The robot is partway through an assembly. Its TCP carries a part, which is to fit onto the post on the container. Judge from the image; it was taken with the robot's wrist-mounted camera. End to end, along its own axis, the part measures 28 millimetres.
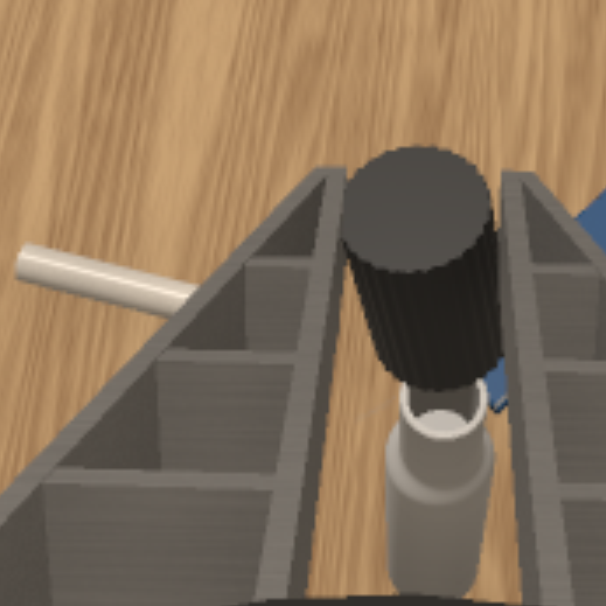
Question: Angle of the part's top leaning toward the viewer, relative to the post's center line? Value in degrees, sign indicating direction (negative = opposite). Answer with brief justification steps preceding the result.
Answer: Leading end at [441, 330]
20 mm back along its center line: [421, 244]
If it were straight, that would be at [445, 262]
The difference has a component of 17.6 px away from the viewer
At about 7.56 px/mm, that's 17.6 / 7.56 = 2.3 mm
Its top leans asin(2.3 / 20) = 7° that way, so its leading end points toward the viewer
Answer: -7
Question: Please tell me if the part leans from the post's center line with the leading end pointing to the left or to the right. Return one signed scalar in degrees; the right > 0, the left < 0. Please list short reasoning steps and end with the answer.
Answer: Leading end at [441, 330]
20 mm back along its center line: [421, 244]
If it were straight, that would be at [445, 262]
The difference has a component of 25.1 px to the left
At about 8.45 px/mm, that's 25.1 / 8.45 = 3.0 mm
Its top leans asin(3.0 / 20) = 9° that way, so its leading end points to the right
Answer: +9
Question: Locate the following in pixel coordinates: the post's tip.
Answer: [443, 397]
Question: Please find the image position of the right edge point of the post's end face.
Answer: [488, 400]
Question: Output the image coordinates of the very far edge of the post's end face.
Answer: [446, 356]
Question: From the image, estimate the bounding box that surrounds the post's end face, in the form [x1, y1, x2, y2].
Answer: [399, 356, 488, 439]
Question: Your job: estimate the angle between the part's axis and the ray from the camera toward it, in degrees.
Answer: 32 degrees
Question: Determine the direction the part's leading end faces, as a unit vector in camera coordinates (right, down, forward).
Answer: [0.16, 0.59, 0.79]
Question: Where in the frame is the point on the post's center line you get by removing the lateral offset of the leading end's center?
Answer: [448, 330]
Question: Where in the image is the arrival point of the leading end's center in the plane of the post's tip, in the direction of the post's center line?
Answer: [438, 397]
